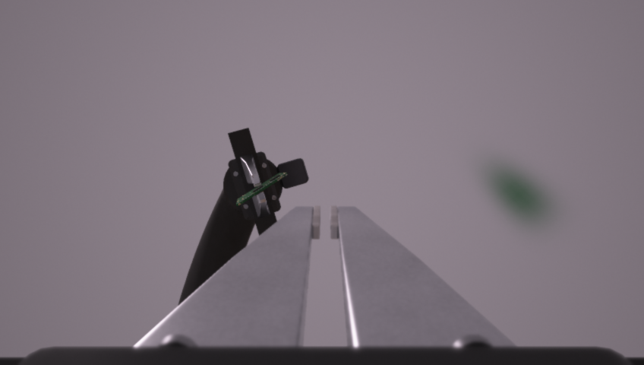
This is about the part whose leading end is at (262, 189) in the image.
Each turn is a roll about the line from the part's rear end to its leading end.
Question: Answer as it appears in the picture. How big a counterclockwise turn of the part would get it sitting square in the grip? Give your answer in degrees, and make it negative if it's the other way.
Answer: -15
